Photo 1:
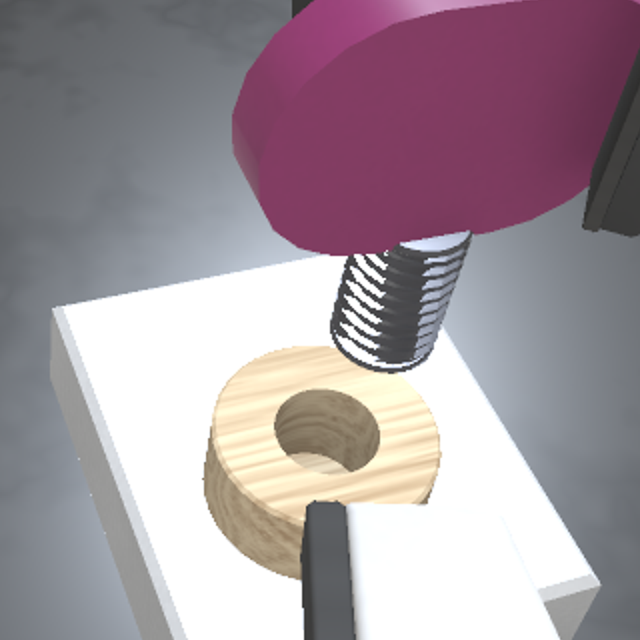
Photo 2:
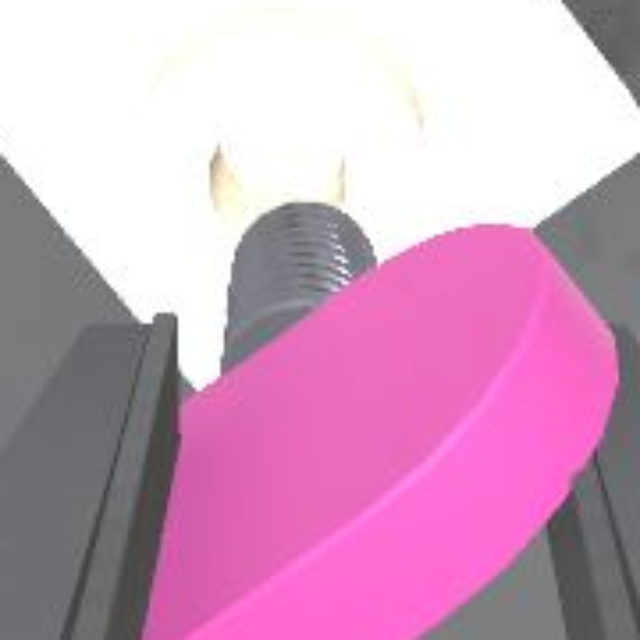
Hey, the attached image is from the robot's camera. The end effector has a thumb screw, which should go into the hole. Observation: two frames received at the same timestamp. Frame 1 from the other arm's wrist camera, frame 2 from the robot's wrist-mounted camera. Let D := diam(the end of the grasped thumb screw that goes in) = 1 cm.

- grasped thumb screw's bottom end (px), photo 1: [380, 334]
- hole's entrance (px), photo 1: [327, 430]
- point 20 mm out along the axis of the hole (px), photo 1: [361, 294]
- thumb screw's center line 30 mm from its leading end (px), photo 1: [460, 79]
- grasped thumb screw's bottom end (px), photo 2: [304, 267]
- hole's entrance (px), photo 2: [277, 181]
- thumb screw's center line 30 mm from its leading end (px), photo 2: [300, 519]
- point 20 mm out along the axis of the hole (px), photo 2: [263, 293]
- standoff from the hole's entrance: 16 mm
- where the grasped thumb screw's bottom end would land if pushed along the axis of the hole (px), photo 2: [310, 182]
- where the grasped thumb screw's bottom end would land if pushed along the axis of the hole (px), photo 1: [351, 438]

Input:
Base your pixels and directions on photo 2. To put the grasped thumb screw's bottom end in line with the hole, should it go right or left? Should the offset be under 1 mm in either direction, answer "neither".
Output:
left

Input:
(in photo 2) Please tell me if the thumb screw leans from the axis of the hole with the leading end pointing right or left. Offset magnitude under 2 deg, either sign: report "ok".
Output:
ok

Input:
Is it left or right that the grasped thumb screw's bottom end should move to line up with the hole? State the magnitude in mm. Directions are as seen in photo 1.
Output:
left, 3 mm

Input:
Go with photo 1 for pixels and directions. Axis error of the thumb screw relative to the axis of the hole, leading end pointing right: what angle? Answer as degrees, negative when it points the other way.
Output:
-1

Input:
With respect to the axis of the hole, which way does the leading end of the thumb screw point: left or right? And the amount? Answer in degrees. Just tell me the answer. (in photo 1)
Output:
left, 1 deg
